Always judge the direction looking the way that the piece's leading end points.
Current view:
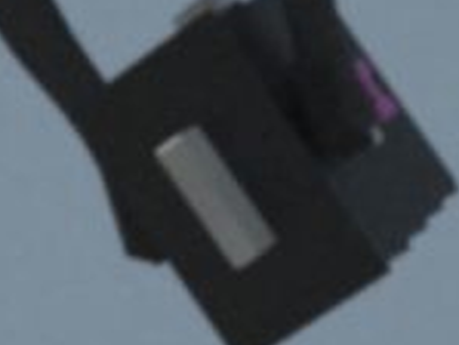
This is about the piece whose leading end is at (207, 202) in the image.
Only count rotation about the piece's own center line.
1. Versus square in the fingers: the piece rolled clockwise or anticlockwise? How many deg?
Clockwise, 4°
